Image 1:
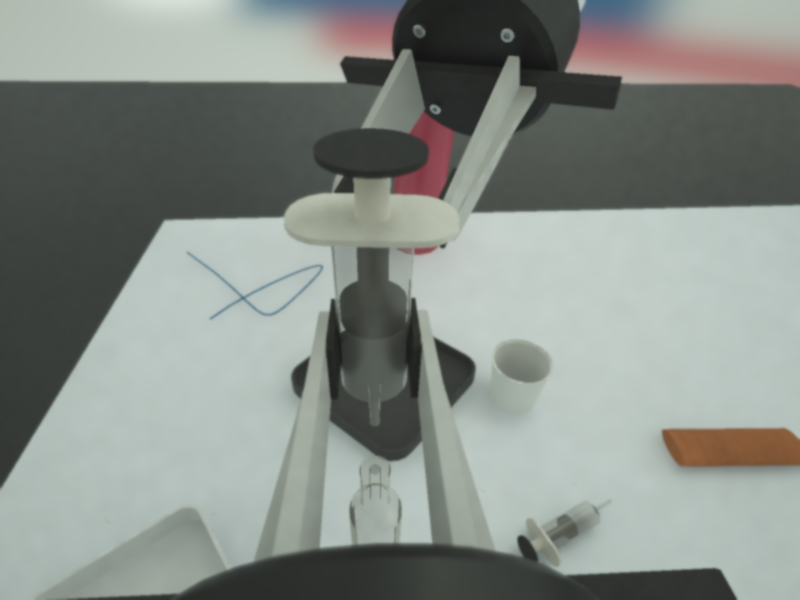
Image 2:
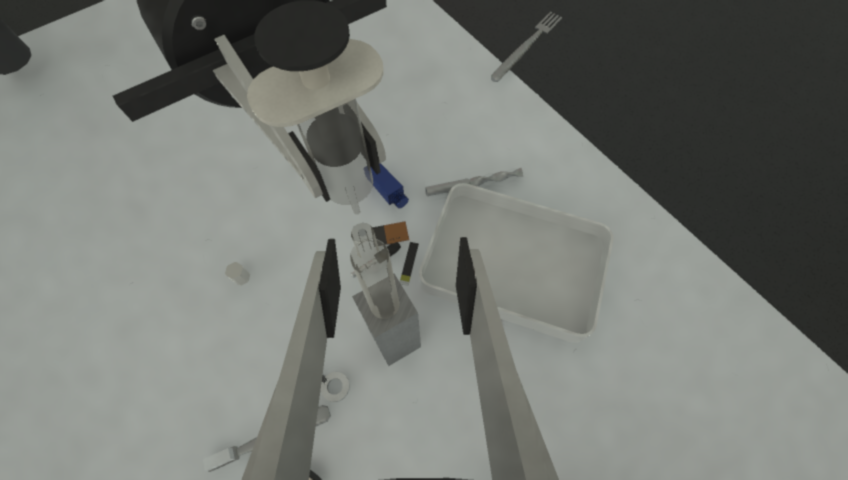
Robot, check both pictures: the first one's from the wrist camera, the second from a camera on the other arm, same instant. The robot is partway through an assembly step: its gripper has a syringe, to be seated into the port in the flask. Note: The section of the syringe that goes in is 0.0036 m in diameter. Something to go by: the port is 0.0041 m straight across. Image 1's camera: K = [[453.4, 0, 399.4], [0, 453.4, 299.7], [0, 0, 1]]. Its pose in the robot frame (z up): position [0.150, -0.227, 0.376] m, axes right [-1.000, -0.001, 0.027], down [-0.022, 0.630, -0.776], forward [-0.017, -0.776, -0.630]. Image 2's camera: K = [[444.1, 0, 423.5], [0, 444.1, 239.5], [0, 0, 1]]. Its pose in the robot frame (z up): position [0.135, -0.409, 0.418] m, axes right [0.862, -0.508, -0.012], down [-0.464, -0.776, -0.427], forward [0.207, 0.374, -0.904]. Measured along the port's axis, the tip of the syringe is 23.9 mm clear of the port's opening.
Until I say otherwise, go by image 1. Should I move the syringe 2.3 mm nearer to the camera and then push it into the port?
Yes. It's already straight, so go ahead.
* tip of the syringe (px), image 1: [374, 422]
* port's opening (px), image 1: [375, 469]
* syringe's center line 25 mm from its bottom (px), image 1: [374, 369]
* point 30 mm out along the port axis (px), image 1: [374, 416]
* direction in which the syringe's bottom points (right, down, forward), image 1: [-0.03, 0.78, 0.63]
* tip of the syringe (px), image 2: [356, 211]
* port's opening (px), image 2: [362, 232]
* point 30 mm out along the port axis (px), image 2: [352, 200]
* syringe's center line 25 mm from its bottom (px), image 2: [346, 179]
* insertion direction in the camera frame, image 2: [0.01, 0.43, 0.90]
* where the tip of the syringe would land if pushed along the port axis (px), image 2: [364, 236]
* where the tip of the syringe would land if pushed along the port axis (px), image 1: [375, 463]
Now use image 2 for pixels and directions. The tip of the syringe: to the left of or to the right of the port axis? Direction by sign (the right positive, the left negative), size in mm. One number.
0.5
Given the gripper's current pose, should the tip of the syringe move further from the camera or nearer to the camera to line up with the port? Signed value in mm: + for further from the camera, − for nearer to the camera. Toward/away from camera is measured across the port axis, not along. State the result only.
2.3
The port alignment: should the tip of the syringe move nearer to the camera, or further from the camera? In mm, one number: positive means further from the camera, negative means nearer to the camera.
2.3
